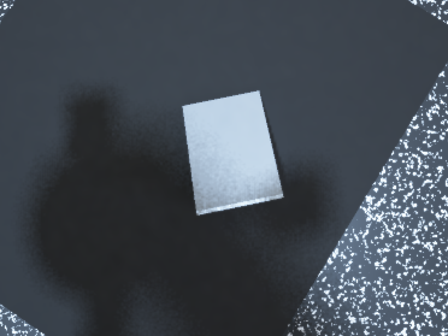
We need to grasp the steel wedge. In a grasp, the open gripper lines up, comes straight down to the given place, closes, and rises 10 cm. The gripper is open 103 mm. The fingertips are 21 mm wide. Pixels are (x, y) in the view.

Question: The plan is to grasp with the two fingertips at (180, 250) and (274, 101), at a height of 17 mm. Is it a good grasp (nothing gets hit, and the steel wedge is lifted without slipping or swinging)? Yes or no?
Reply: No
